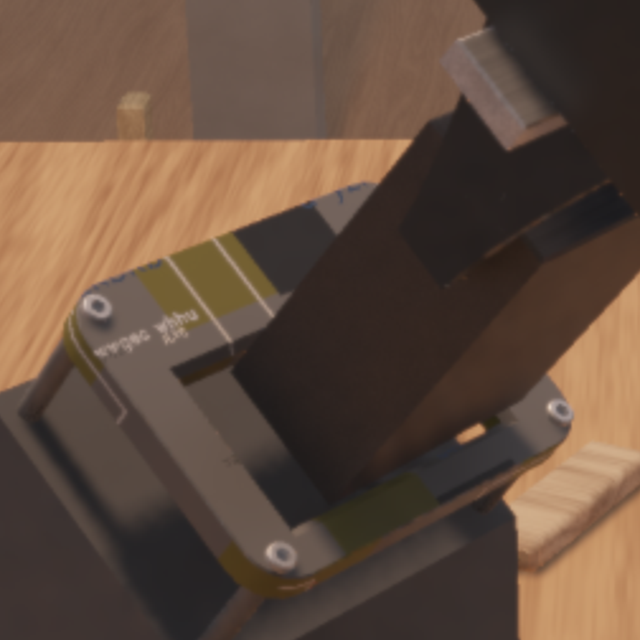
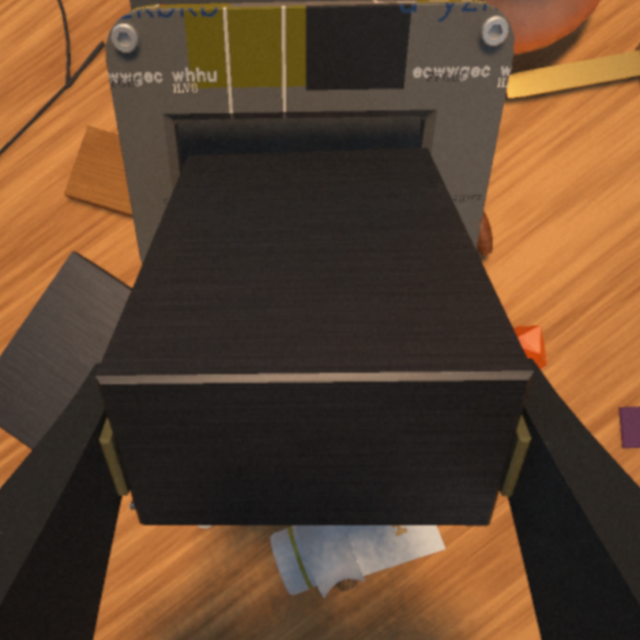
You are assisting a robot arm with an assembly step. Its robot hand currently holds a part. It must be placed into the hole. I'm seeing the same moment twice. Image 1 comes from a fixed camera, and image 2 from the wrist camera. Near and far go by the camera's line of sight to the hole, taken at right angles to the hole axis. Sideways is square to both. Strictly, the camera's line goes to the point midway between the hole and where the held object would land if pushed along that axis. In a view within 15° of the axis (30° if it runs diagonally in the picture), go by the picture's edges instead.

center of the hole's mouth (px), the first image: (350, 395)
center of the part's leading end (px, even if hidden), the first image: (378, 389)
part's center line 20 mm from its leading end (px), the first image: (426, 332)
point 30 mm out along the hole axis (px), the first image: (419, 306)
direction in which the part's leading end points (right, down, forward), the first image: [-0.51, 0.59, 0.63]
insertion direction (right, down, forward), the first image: [-0.49, 0.61, 0.62]
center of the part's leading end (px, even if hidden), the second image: (307, 213)
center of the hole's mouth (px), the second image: (298, 193)
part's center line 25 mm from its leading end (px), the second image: (308, 263)
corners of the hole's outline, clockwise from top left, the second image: (172, 122), (427, 118), (410, 256), (188, 258)
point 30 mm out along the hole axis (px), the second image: (299, 247)
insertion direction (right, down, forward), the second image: [0.02, -0.58, 0.81]
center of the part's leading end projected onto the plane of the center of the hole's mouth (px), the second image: (307, 204)
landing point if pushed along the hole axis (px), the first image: (366, 404)
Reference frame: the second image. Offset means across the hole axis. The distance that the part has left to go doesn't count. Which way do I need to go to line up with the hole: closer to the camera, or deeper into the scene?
Closer to the camera.
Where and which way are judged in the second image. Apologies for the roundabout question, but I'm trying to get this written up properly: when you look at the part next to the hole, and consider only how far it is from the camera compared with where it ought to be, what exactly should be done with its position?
Move it closer to the camera
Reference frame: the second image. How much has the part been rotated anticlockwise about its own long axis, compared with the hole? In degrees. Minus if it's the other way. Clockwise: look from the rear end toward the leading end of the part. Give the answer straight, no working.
1
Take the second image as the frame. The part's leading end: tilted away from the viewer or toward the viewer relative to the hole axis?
toward
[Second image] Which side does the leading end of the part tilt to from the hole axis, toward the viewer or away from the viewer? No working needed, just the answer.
toward
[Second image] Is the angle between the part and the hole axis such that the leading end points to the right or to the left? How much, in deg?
1 deg right
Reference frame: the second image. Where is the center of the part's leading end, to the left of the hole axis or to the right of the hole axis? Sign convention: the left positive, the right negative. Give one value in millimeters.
-2.0
